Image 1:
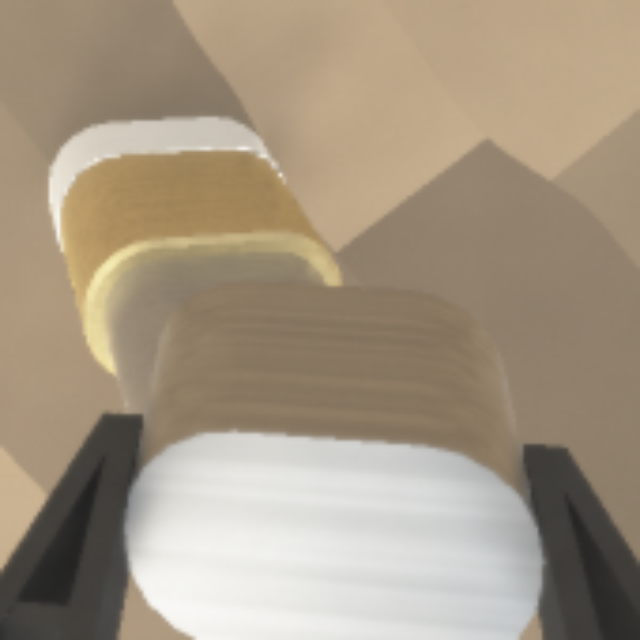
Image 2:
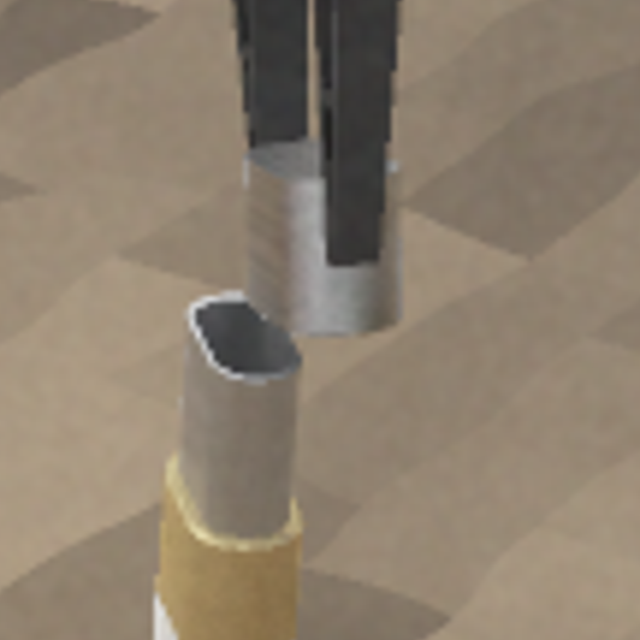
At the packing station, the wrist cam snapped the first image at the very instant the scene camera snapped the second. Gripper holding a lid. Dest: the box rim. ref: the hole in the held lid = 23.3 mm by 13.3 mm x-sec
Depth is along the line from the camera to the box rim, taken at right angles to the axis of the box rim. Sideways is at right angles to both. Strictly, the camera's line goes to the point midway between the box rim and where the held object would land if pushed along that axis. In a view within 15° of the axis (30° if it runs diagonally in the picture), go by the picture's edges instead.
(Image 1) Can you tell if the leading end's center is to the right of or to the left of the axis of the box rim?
Right

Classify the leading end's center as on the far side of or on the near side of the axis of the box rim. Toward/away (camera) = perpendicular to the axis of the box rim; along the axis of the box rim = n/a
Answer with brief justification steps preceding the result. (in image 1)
Image 1: leading end at (327, 379), box rim at (282, 463)
Image 2: leading end at (324, 312), box rim at (244, 336)
Let g be the gap along the axis, d the offset away from image 1's camera, and s the offset to the right in image 1
s ≈ 6.0 mm
In image 1 it looks -4.0 mm out along the axis: 0.61 g + 0.79 d - 0.03 s = -4.0
In image 2 it looks 3.6 mm out along the axis: 0.86 g - 0.33 d - 0.38 s = 3.6
Solving: g = 3.8 mm, d = -7.8 mm
=> Near side

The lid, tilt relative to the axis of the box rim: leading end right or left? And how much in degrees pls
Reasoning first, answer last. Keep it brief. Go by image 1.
Leading end at (327, 379)
10 mm back along its center line: (328, 460)
If it were straight, that would be at (370, 460)
The difference has a component of 38.6 px left
At about 14.43 px/mm, that's 38.6 / 14.43 = 2.7 mm
Its tail end leans asin(2.7 / 10) = 16° that way, so its leading end points right
=> 16° right

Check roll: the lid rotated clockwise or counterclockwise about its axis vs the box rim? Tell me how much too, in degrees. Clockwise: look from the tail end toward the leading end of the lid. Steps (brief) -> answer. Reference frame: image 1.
Across its leading end, its midline runs from (157, 367) to (505, 391)
Matched to the box rim, that would run from (157, 363) to (505, 395)
So it's rolled about 1° counterclockwise
=> 1° counterclockwise
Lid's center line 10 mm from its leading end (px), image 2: (322, 234)
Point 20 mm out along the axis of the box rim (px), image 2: (253, 197)
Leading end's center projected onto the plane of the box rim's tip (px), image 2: (322, 339)
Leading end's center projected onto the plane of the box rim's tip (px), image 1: (313, 351)
